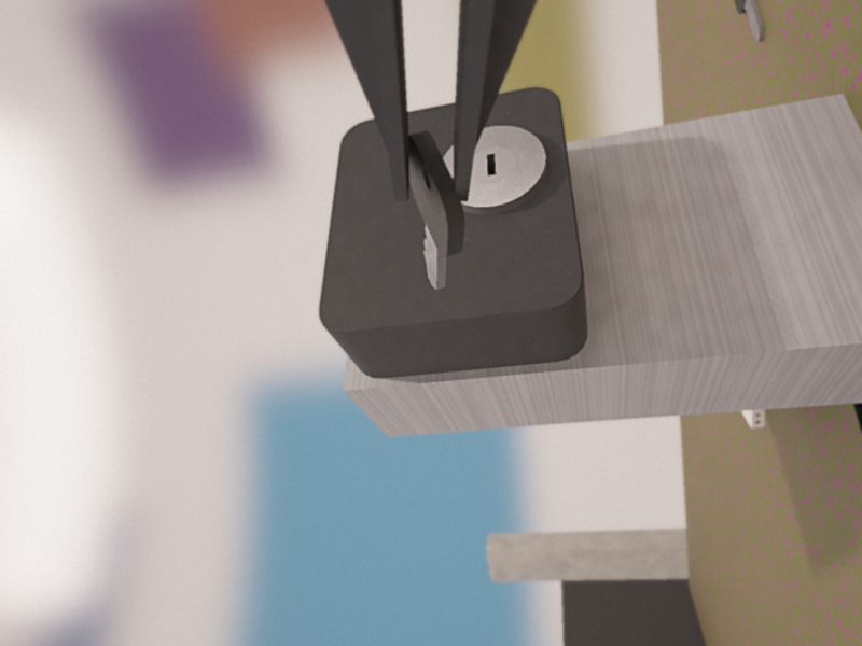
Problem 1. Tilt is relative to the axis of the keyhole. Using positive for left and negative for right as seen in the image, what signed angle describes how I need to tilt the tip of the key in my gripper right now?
-12°
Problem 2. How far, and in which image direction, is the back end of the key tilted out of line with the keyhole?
12° to the right
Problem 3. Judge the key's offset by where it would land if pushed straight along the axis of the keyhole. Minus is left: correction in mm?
23.0 mm
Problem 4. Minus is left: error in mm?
-23.0 mm
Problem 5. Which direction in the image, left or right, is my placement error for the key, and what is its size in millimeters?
Left, 23.0 mm
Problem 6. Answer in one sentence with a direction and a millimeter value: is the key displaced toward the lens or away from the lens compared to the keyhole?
It is displaced 44.9 mm toward the lens.
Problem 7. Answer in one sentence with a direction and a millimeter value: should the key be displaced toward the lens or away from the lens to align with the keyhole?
It should be displaced 44.9 mm away from the lens.
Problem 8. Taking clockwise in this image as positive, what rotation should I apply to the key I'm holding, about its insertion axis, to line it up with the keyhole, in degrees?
+21°
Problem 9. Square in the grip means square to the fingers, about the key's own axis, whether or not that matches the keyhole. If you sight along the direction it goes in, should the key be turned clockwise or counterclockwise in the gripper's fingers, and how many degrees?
Clockwise, 21 degrees
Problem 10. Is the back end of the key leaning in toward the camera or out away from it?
toward
